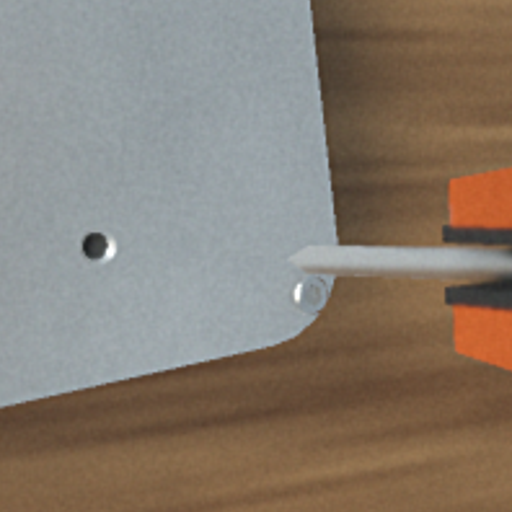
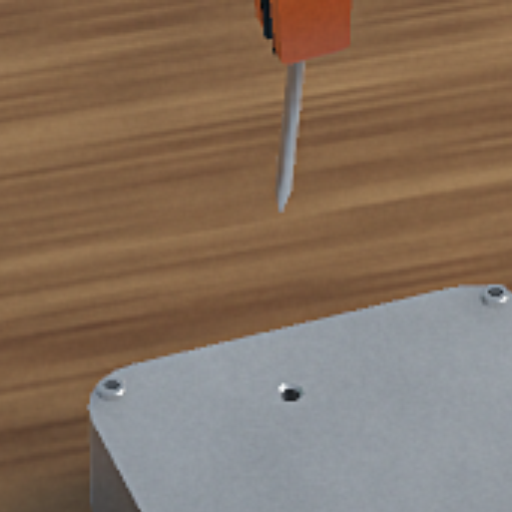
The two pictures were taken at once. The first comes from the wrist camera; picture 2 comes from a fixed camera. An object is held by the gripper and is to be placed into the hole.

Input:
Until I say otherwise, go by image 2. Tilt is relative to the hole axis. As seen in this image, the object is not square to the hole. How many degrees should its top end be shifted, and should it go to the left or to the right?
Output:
3 degrees, to the left
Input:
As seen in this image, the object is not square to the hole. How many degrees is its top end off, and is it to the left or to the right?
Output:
3 degrees, to the right
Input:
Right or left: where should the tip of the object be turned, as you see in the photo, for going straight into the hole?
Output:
right
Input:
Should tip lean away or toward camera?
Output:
toward
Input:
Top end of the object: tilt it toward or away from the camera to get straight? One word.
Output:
away
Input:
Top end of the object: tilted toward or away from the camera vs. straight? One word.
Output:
toward
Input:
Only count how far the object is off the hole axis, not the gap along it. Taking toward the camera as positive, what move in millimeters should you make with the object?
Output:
-1.3 mm
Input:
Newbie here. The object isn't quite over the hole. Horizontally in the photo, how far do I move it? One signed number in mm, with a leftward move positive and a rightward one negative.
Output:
-3.2 mm
